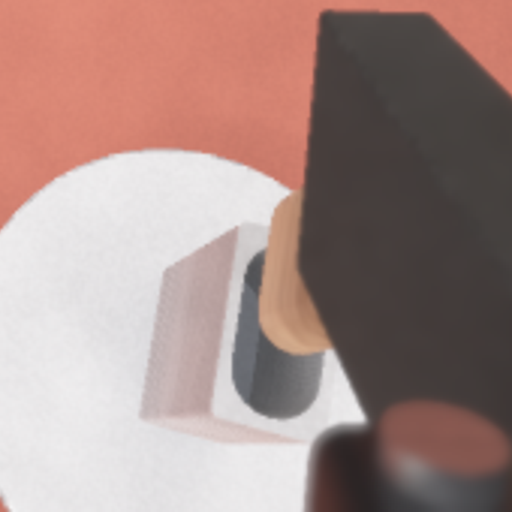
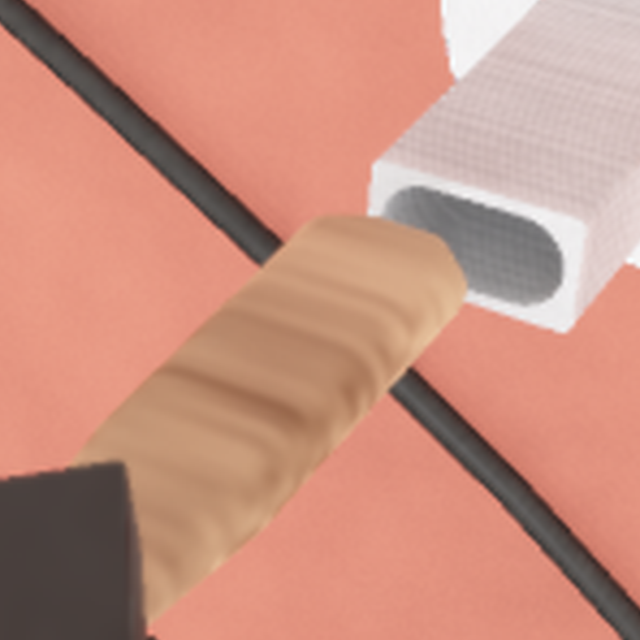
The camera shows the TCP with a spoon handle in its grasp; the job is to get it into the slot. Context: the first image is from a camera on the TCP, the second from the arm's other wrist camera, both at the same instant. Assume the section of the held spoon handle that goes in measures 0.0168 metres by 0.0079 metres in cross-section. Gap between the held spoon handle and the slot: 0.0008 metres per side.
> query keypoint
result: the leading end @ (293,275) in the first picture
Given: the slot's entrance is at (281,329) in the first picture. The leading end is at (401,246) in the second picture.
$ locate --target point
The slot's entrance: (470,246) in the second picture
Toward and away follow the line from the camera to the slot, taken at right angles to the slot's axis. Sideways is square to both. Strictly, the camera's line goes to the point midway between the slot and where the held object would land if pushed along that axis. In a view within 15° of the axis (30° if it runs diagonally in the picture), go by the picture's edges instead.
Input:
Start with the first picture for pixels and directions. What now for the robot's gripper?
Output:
Move the spoon handle 1.2 mm to the left and 5.4 mm toward the bottom of the picture. Then slide it straight in.
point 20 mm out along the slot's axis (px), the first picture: (329,316)
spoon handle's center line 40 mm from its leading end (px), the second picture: (182,475)
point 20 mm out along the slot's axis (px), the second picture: (372,354)
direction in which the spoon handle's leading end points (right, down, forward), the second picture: [0.54, -0.55, 0.63]
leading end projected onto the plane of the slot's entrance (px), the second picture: (415,231)
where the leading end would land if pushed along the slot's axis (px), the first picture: (286,277)
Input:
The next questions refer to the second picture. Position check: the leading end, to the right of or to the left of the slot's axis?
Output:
left
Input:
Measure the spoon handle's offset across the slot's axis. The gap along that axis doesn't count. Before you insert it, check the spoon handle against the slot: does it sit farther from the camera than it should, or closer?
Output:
Farther
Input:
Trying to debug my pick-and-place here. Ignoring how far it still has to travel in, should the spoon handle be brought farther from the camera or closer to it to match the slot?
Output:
Closer
